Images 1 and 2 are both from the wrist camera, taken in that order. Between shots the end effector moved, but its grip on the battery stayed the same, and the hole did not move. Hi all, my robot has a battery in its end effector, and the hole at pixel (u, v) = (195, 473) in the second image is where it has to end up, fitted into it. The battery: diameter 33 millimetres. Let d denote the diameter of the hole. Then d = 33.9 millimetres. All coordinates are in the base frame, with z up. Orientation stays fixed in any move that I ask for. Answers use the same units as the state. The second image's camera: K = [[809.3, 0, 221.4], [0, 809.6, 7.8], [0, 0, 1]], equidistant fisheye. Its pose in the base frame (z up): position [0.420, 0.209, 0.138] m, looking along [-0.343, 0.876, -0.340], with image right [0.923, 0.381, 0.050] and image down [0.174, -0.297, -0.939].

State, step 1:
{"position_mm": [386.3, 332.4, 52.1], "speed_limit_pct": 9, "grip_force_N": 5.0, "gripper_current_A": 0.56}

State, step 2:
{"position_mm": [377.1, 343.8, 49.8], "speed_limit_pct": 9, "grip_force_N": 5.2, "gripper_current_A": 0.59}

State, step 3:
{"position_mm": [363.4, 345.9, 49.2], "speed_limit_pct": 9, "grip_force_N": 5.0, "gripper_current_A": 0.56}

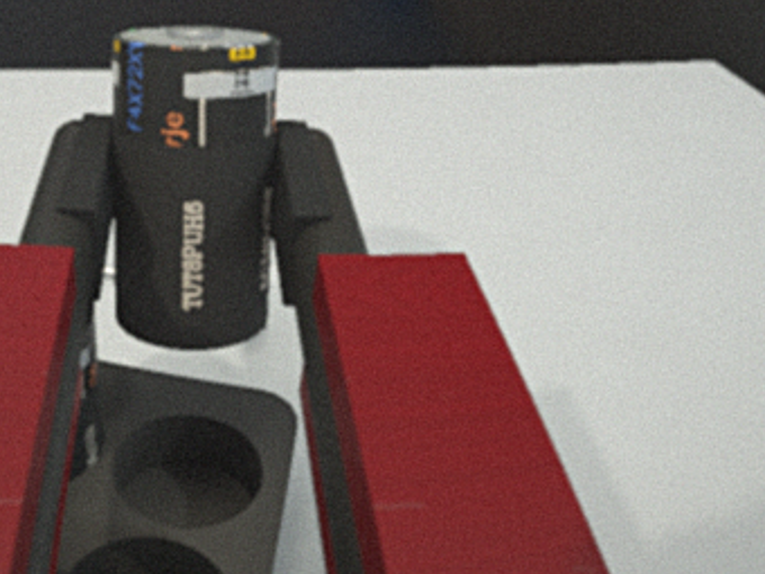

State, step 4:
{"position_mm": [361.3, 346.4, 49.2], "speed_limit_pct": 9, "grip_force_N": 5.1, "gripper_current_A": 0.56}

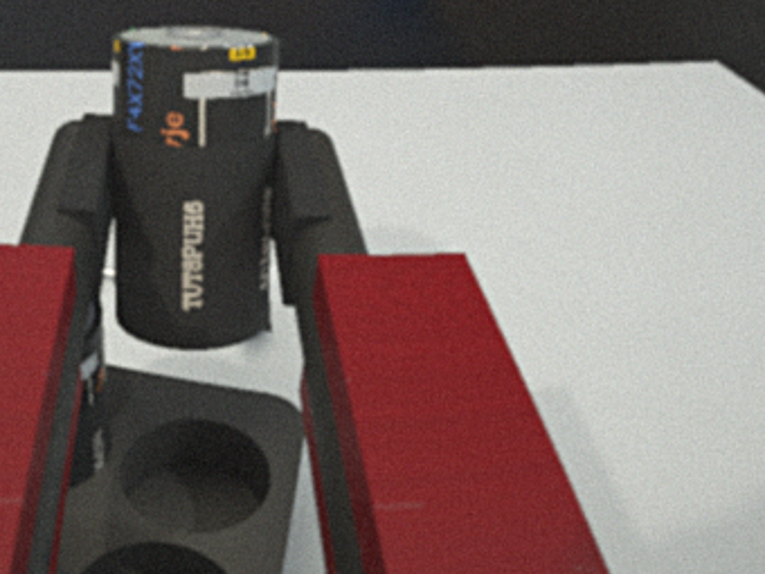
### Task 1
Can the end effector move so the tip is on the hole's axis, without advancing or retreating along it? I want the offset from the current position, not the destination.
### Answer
[9.1, -16.0, 0.0]
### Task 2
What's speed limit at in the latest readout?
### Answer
9%
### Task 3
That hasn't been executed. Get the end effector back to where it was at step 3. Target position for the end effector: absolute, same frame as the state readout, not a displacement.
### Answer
[363.4, 345.9, 49.2]
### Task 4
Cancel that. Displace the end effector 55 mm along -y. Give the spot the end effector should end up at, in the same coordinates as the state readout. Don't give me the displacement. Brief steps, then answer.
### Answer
Now at [361.3, 346.4, 49.2]
Move by [0.0, -55.0, 0.0]
x: 361.3 + 0.0 = 361.3
y: 346.4 - 55.0 = 291.4
z: 49.2 + 0.0 = 49.2
Answer: [361.3, 291.4, 49.2]
